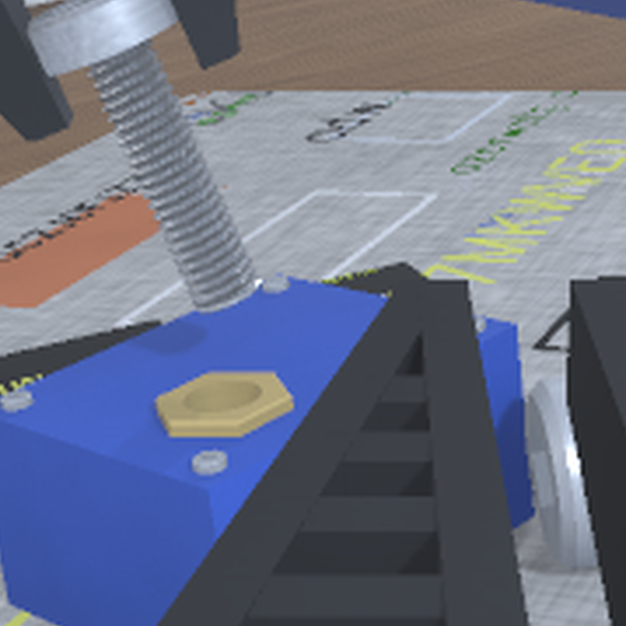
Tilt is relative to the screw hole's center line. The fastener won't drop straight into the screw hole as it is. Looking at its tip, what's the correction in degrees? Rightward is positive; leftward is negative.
-16°

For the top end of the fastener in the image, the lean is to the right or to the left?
left

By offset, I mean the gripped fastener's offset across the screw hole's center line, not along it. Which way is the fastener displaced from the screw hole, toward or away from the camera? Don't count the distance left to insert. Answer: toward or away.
away

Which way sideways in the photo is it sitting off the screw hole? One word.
right

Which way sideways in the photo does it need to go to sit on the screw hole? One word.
left

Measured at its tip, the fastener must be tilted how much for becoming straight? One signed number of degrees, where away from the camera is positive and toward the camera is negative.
+4°

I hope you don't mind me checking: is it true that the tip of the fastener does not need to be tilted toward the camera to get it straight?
Yes
